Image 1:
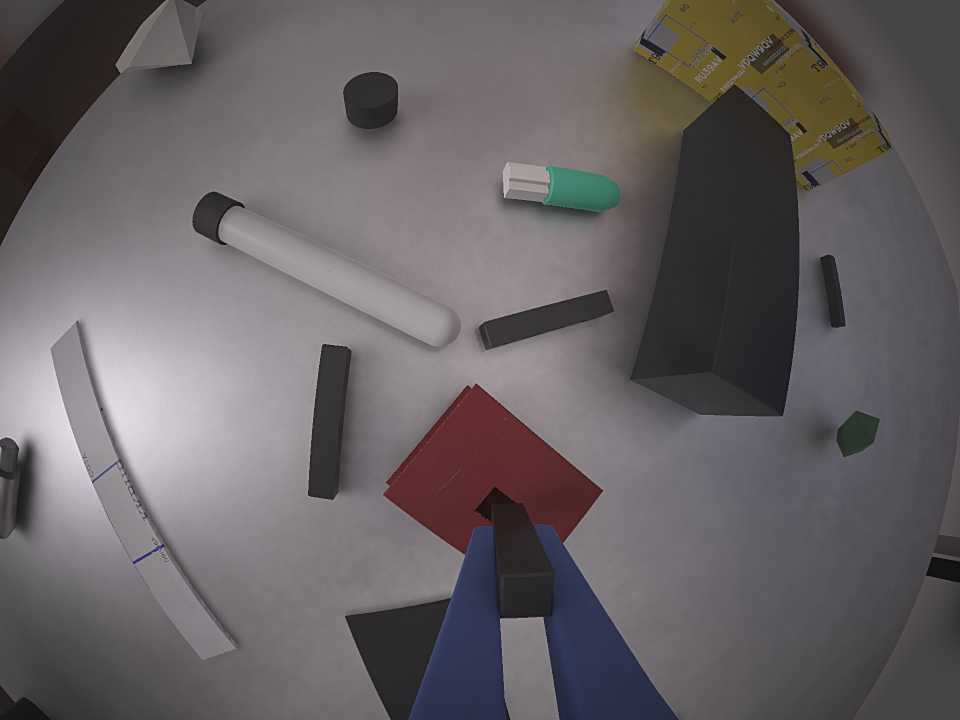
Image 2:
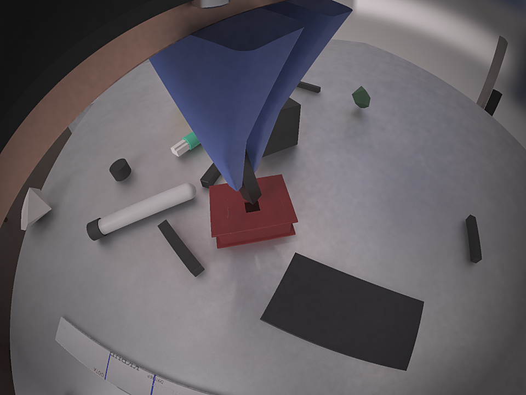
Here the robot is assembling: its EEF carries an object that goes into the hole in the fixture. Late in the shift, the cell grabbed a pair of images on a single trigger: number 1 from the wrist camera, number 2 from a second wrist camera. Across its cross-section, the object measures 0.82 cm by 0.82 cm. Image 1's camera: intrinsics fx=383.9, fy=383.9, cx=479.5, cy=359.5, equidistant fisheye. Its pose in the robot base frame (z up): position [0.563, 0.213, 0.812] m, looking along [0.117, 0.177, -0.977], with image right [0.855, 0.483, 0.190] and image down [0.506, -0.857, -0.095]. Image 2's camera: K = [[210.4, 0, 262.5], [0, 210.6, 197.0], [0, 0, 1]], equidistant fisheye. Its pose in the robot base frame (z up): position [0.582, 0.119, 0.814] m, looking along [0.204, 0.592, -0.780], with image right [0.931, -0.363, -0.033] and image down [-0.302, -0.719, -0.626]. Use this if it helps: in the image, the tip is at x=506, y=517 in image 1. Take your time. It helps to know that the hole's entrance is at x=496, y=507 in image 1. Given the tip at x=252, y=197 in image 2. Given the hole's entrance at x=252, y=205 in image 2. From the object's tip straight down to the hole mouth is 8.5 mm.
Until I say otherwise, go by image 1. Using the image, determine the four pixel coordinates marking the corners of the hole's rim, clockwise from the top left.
x=494, y=486, x=517, y=504, x=498, y=527, x=474, y=510

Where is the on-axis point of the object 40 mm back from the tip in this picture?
x=522, y=579

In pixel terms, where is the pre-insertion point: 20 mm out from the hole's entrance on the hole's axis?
x=515, y=529

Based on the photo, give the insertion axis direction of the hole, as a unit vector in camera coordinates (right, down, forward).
[-0.19, 0.09, 0.98]

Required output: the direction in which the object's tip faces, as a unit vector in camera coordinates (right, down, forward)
[0.00, 0.13, 0.99]

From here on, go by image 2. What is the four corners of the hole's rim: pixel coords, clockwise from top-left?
x=244, y=201, x=257, y=199, x=260, y=210, x=246, y=212

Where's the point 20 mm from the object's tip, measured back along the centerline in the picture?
x=244, y=177

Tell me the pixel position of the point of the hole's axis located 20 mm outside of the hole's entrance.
x=249, y=184

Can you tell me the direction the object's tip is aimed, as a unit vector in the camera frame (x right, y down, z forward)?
[0.18, 0.51, 0.84]

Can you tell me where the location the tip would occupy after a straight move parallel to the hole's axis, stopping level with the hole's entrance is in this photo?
x=253, y=205

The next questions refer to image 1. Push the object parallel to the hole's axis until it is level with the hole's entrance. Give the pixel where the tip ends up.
x=499, y=508

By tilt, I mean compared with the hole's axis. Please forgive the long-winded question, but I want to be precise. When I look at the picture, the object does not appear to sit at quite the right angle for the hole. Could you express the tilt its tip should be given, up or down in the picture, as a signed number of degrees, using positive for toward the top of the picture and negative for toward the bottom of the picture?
+2°

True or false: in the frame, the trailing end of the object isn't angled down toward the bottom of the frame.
True

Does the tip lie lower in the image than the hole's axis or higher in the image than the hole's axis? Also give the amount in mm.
lower, 0.4 mm

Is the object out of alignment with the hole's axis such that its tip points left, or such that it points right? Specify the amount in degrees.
right, 11°

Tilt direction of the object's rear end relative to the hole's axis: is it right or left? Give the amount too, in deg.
left, 11°

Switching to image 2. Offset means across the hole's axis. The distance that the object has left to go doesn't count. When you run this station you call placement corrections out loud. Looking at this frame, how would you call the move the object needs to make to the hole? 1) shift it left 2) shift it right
1

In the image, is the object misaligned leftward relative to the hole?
No
